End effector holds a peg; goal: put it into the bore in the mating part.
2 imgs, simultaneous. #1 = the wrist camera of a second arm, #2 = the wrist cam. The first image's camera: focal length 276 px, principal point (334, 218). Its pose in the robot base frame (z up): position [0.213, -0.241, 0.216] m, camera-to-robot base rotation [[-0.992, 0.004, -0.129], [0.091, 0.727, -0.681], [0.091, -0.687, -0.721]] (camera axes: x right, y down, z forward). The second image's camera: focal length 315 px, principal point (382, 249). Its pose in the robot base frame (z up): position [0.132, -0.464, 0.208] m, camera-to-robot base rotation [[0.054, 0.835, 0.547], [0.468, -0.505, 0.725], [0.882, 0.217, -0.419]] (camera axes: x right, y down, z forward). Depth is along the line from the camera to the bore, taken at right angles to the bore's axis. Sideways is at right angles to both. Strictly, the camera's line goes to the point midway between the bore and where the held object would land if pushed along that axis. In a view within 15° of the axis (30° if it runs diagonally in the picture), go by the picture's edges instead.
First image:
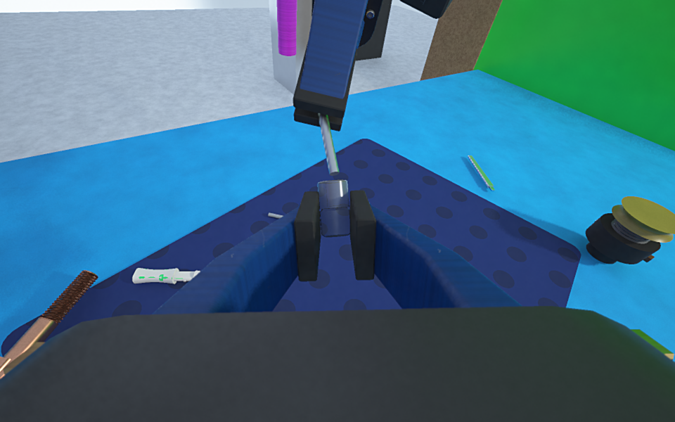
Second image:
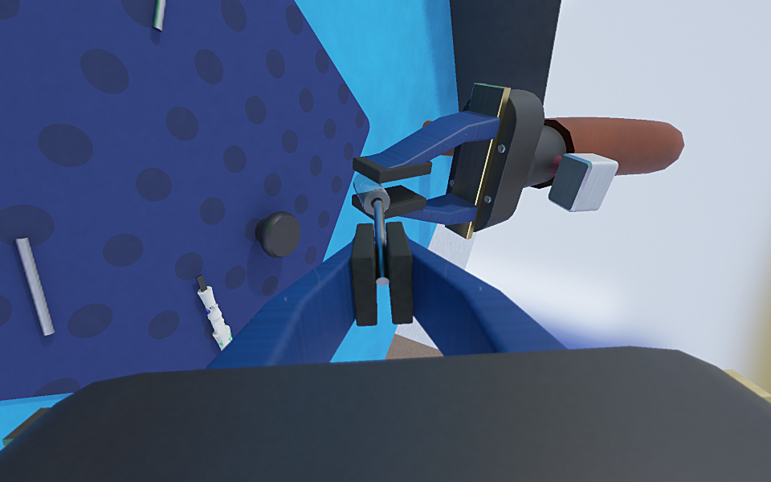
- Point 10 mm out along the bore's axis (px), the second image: (382, 213)
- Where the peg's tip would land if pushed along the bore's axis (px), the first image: (335, 181)
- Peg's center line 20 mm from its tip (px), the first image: (326, 135)
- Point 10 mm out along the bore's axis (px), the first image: (330, 160)
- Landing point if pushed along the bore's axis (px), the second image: (376, 201)

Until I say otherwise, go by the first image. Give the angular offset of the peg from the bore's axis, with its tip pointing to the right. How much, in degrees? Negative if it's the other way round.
6

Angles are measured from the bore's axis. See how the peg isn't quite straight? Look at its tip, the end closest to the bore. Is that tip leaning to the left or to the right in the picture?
Right
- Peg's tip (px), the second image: (378, 204)
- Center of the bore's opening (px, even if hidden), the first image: (332, 181)
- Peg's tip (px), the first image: (334, 173)

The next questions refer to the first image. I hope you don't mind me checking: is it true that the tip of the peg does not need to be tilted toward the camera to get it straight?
Yes

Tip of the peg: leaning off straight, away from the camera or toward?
Toward
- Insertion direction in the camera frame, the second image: [-0.28, -0.58, 0.77]
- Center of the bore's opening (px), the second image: (376, 203)
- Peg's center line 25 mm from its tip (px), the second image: (380, 237)
